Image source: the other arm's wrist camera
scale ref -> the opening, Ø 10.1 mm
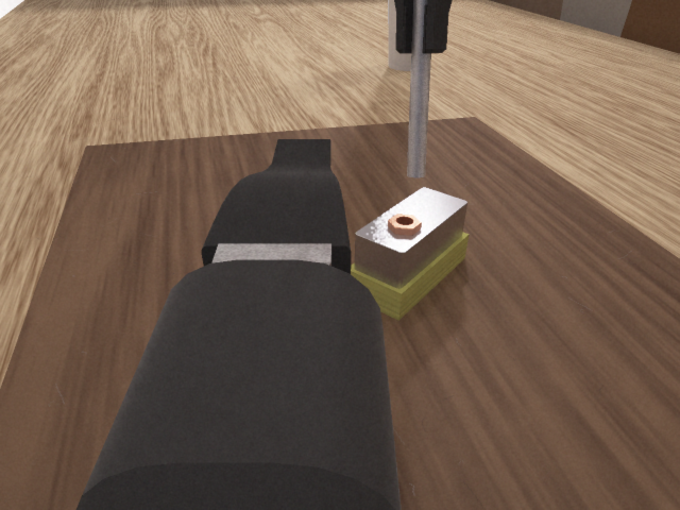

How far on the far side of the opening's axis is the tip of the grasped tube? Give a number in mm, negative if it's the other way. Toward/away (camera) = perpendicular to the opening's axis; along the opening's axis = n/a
+7.8

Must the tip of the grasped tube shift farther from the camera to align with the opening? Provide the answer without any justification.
no

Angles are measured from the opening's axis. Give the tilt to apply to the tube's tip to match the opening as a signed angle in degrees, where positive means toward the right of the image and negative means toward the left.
-3°

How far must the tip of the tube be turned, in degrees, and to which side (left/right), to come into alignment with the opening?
3 degrees, left

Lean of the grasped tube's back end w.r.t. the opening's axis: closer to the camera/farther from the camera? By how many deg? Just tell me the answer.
farther, 12°

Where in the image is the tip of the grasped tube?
x=416, y=175

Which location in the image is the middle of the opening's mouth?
x=404, y=220

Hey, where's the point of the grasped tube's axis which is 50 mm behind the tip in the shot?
x=420, y=78

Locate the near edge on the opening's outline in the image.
x=404, y=225

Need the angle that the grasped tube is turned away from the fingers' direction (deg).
0°

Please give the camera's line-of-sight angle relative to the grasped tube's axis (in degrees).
78°

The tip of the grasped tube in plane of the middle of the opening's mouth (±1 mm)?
no

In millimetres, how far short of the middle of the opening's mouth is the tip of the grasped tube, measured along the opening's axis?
24.0 mm

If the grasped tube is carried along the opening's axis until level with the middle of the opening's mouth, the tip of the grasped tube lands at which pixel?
x=411, y=214

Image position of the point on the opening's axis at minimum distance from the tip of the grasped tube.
x=408, y=181

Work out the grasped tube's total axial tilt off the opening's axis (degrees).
13°
